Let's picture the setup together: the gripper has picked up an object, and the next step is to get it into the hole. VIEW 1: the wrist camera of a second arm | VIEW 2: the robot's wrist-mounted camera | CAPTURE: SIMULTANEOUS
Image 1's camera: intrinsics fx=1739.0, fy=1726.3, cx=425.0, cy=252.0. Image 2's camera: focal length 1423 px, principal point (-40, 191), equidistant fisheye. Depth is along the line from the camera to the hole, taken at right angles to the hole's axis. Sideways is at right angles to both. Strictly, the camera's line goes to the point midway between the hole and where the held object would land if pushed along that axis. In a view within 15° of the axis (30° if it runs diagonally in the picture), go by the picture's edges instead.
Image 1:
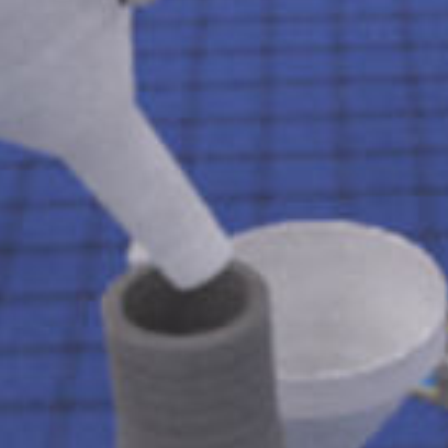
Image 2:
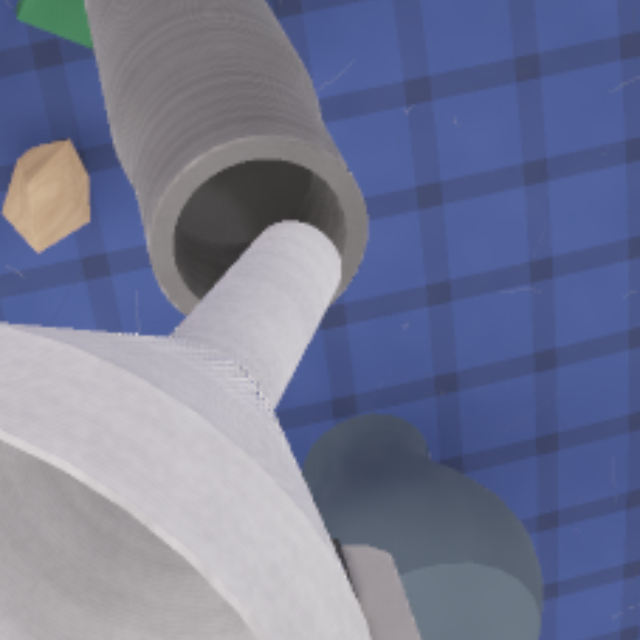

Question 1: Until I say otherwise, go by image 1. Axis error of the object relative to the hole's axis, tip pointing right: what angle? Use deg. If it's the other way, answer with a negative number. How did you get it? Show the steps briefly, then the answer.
Tip at (203, 264)
30 mm back along its center line: (85, 115)
If it were straight, that would be at (187, 91)
The difference has a component of 103.8 px left
At about 7.08 px/mm, that's 103.8 / 7.08 = 14.7 mm
Its tail end leans asin(14.7 / 30) = 29° that way, so its tip points right
=> +29

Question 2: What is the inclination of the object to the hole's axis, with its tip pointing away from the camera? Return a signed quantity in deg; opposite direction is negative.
-6
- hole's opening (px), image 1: (186, 297)
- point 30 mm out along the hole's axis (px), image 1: (169, 128)
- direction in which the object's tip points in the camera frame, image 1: [0.50, 0.72, 0.47]
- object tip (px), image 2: (297, 263)
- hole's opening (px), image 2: (260, 240)
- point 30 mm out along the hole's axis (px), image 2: (311, 379)
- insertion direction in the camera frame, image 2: [0.02, -0.42, 0.91]
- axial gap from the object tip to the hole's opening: 6.3 mm
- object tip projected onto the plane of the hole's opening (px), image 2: (287, 238)
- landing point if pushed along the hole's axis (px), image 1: (206, 298)
